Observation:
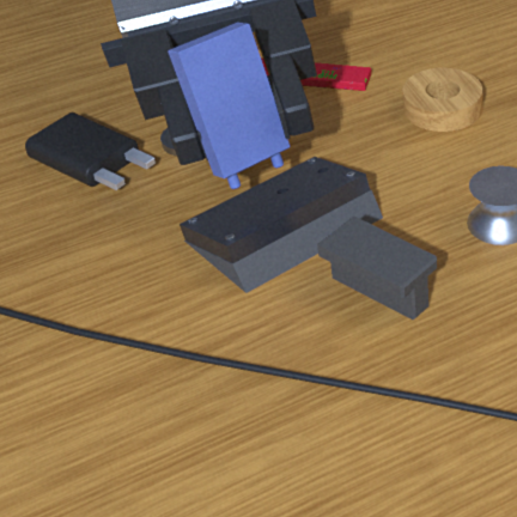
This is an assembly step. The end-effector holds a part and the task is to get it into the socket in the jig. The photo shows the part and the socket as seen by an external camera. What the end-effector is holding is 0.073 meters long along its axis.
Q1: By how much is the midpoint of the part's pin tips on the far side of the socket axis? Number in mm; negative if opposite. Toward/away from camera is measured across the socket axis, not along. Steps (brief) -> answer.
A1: Tip at [257, 176], socket at [302, 180]
Gap along the axis ≈ 11.8 mm
Pushed straight in, it lands at [264, 197]
Its miss has a component of 5.6 px nearer to the camera
Scale that way ≈ 0.76 px/mm
Offset = 5.6 / 0.76 = 7.4 mm
Answer: -7.4
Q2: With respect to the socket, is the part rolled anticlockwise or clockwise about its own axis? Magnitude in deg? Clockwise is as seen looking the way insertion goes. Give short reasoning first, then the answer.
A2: Across its tip, its midline runs from [231, 189] to [283, 164]
Matched to the socket, that would run from [231, 189] to [282, 164]
So it's rolled about 1° clockwise
Answer: Clockwise, 1°
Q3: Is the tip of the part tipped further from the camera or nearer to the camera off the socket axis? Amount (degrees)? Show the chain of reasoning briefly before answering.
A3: If it were straight, the part would be seen about 68° from end-on
It's seen about 71° from end-on
Its tail end leans 71 - 68 = 3° further from the camera, so its tip points nearer to the camera
Answer: Nearer, 3°
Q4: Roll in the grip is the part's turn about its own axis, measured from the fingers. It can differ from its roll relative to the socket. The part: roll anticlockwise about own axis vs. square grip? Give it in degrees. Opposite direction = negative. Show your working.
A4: Across its tip, its midline runs from [231, 189] to [283, 164]
Square in the fingers, that would run from [227, 185] to [287, 167]
So it's rolled about 25° anticlockwise
Answer: 25
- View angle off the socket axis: 67°
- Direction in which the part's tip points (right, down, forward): [0.21, 0.85, 0.48]
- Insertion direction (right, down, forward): [0.17, 0.84, 0.52]
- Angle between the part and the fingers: 61°
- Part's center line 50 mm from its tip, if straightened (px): [227, 84]
